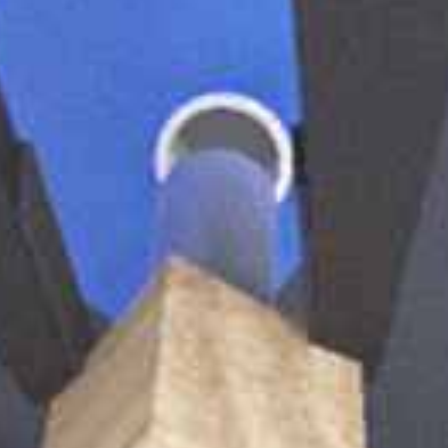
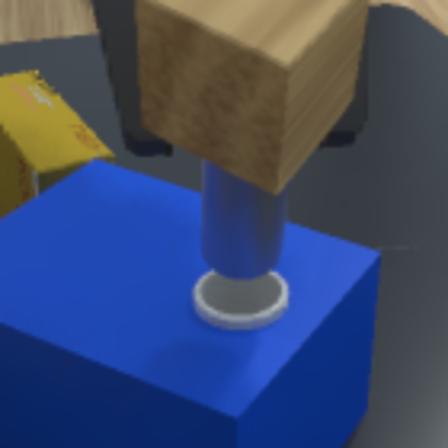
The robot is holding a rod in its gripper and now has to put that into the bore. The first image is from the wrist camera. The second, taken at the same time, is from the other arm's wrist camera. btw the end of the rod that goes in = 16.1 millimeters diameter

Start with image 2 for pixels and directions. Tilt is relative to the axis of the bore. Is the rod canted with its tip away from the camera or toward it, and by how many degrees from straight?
Tip away from the camera, 19°

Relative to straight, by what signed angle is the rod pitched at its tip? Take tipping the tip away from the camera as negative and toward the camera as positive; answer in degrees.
-19°

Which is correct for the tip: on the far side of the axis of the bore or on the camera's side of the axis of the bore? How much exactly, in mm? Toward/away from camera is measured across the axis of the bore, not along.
camera's side, 2.3 mm

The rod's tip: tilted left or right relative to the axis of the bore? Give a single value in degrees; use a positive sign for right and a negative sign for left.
-2

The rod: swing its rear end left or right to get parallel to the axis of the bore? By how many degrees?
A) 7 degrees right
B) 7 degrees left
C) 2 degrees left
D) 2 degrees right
C
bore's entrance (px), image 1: (223,163)
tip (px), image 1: (217,200)
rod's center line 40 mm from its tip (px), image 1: (204,391)
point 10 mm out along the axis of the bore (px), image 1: (219,179)
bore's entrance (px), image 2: (241,290)
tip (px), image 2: (241,246)
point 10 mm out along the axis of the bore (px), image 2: (241,250)
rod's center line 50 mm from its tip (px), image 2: (254,62)
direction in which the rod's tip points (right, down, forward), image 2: [-0.15, 0.62, 0.77]
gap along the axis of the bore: 12.6 mm
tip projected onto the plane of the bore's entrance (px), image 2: (241,297)
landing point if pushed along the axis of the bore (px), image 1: (223,179)
